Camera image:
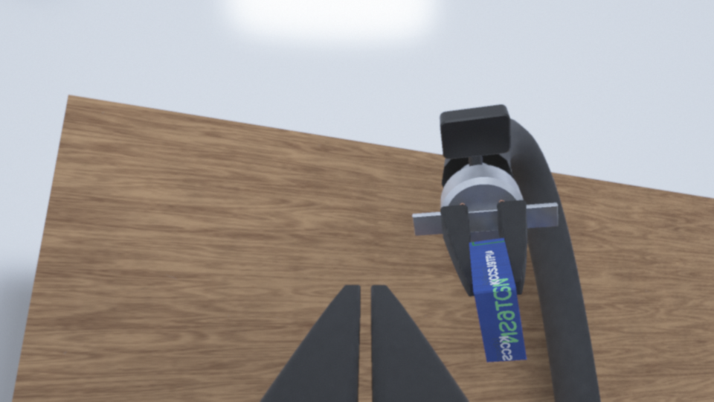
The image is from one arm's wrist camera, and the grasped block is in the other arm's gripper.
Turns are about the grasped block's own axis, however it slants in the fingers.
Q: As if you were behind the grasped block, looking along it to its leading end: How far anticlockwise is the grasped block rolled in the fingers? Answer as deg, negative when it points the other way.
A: -5
